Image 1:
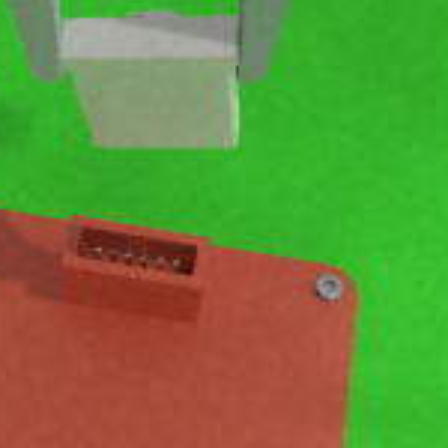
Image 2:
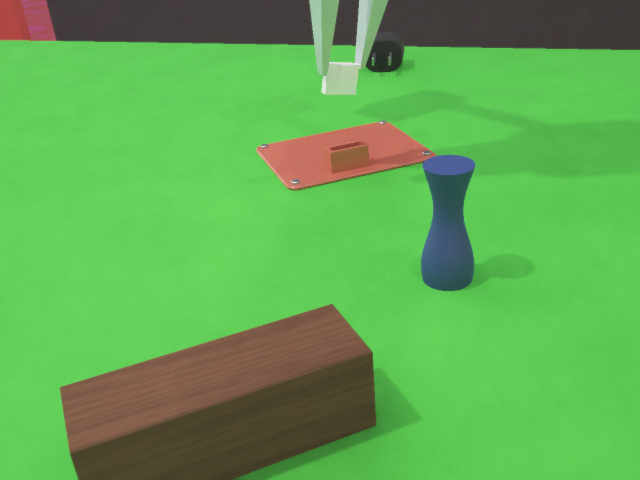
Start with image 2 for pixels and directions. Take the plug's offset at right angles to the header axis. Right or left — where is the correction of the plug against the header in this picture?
Right

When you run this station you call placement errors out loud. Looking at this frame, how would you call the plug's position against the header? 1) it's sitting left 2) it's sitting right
1

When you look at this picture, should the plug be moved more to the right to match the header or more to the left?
right

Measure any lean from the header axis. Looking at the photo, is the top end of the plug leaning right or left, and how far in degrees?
Right, 10°

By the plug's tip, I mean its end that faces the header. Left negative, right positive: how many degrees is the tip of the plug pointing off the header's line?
-10°

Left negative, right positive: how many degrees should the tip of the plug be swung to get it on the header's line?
10°

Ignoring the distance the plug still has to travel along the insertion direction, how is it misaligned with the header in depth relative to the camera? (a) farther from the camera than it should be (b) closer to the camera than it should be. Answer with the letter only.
b

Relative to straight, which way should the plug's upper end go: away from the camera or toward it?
Its upper end should go toward the camera.

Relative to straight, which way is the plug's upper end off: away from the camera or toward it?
Its upper end is off away from the camera.

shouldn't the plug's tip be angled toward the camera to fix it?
no
